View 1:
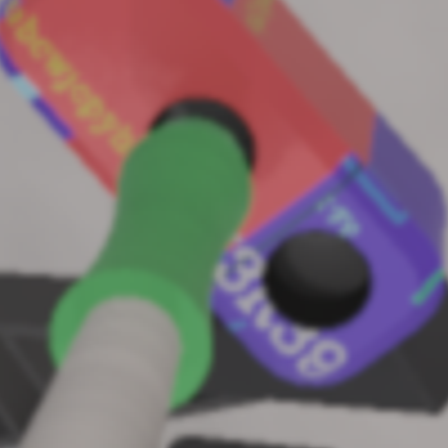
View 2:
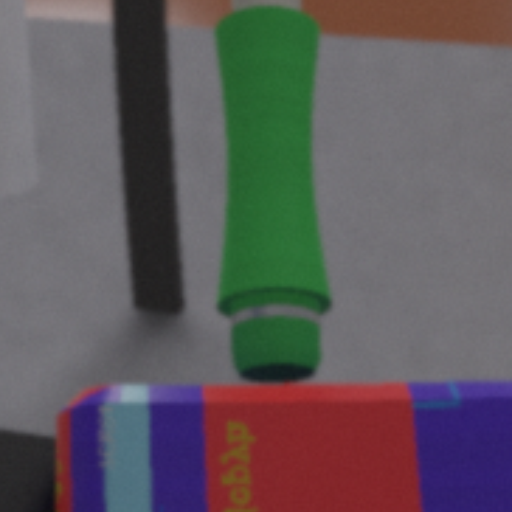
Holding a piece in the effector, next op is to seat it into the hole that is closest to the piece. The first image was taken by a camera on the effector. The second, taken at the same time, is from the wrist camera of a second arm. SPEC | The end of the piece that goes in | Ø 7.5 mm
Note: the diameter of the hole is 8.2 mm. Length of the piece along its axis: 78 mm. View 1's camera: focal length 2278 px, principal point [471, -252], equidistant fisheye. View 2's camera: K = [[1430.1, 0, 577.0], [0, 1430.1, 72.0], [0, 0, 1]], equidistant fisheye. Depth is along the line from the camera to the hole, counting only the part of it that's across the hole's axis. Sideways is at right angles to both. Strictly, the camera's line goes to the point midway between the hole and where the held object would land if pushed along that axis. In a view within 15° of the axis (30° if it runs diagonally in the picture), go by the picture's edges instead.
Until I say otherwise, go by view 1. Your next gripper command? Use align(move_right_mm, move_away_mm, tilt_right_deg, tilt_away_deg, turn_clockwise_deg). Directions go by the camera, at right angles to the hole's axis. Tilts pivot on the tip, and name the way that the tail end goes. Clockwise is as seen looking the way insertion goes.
align(0.1, 0.1, 0, 0, 0)
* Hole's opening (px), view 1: [200, 150]
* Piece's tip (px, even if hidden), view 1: [195, 161]
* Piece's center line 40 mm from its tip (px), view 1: [110, 399]
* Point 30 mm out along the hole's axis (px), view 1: [142, 312]
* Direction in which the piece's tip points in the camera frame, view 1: [0.01, -0.17, 0.98]
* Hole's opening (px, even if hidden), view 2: [281, 406]
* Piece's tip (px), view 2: [277, 373]
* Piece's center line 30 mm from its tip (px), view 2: [267, 54]
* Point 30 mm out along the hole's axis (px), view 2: [269, 81]
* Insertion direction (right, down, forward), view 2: [0.12, 0.88, -0.45]
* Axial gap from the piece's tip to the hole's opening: 2.8 mm
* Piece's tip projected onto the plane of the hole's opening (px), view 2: [279, 406]
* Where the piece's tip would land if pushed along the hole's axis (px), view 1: [199, 148]
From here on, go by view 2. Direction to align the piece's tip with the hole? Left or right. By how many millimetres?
Right, 0.2 mm
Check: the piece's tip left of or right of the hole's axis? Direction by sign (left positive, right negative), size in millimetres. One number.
0.2
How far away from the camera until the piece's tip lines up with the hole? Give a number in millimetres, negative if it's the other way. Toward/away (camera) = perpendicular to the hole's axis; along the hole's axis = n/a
-0.1
